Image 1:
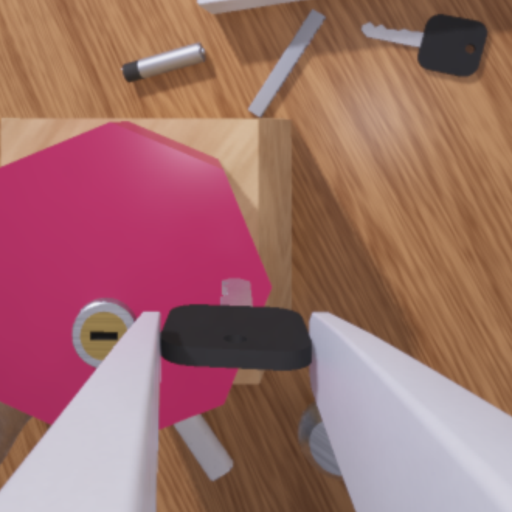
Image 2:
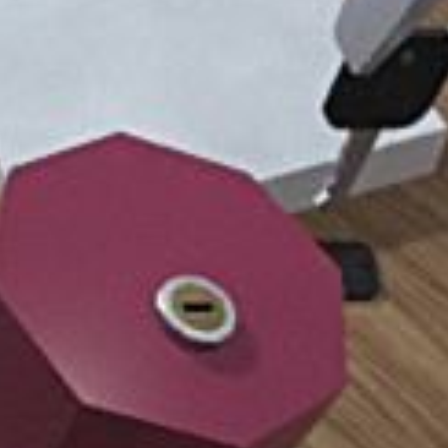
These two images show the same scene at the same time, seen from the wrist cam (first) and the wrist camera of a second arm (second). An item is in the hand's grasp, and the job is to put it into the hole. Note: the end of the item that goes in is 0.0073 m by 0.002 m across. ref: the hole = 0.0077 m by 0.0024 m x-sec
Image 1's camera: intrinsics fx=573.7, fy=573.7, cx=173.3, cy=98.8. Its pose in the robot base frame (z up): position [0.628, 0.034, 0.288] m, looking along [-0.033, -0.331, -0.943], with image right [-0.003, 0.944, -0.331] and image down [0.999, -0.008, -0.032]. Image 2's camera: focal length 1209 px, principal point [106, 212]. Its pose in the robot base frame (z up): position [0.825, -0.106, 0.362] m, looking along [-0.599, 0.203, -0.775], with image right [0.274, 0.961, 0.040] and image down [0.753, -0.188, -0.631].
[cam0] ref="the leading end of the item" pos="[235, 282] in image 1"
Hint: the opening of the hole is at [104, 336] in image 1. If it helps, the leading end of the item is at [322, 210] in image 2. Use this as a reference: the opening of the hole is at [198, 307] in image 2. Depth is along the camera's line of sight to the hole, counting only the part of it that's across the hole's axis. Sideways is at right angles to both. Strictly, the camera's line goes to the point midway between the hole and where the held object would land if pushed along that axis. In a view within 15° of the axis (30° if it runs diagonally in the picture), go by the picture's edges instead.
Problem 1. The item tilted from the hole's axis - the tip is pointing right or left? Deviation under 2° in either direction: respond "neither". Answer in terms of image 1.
right

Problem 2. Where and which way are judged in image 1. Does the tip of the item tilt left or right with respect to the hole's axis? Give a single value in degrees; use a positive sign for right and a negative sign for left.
4

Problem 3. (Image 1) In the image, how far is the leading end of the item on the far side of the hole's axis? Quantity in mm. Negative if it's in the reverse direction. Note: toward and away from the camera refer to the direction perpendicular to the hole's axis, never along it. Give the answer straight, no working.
-23.7

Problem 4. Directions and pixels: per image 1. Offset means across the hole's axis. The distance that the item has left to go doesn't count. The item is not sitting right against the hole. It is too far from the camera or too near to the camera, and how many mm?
Too near to the camera, by 23.7 mm.

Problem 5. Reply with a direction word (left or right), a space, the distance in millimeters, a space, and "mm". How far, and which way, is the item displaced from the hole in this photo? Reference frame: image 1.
right 31.5 mm

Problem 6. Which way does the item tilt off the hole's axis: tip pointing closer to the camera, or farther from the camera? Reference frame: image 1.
farther

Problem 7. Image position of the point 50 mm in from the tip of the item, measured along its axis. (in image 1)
[234, 353]

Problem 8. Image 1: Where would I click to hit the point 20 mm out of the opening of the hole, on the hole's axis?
[90, 367]

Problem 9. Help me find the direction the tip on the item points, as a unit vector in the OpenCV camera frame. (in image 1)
[0.11, 0.08, 0.99]

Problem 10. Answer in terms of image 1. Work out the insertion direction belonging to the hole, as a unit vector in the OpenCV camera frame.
[0.04, 0.03, 1.00]

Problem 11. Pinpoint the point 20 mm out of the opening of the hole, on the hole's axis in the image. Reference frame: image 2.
[234, 249]

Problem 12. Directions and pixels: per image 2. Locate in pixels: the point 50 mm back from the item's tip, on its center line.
[411, 41]

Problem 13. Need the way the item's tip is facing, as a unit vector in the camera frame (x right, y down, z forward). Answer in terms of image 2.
[-0.24, 0.69, 0.68]

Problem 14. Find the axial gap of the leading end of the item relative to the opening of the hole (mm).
11.5 mm

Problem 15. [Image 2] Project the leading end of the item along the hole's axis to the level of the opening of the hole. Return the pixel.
[301, 242]

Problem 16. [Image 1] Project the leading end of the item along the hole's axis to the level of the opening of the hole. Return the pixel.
[232, 270]
